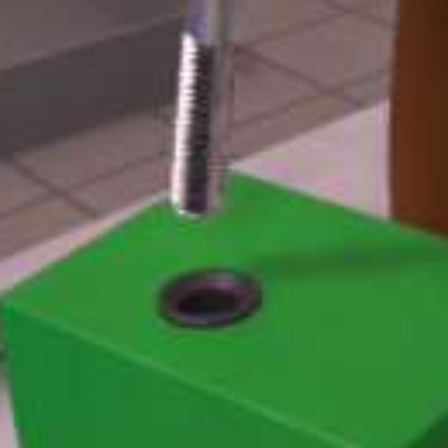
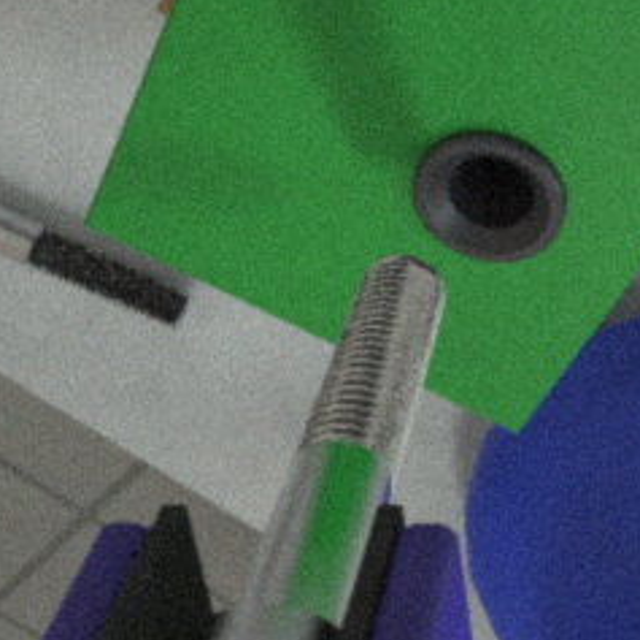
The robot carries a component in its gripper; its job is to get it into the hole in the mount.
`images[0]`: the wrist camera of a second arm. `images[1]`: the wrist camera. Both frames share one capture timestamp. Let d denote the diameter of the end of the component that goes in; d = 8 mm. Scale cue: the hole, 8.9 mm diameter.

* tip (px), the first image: (197, 204)
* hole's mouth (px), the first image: (208, 292)
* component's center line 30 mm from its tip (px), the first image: (213, 22)
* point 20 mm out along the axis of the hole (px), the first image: (197, 169)
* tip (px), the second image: (403, 290)
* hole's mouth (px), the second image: (487, 204)
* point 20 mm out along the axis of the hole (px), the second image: (440, 341)
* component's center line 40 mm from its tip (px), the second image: (305, 589)
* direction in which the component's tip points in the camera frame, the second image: [0.02, -0.41, 0.91]
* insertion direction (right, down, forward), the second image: [0.13, -0.56, 0.82]
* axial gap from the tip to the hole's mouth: 11.5 mm
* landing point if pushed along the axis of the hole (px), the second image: (433, 215)
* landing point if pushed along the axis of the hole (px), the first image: (203, 273)
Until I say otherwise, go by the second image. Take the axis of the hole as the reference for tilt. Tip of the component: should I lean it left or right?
Right.
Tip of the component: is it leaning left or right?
Left.
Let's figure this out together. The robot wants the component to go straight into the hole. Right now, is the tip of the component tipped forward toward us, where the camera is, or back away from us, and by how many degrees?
Back away from us, 11 degrees.
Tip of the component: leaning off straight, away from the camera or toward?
Away
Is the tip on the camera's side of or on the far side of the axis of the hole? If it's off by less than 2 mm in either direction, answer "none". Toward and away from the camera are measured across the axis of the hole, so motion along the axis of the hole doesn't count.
far side
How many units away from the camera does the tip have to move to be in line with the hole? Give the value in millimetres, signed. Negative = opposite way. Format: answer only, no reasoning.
-3.7
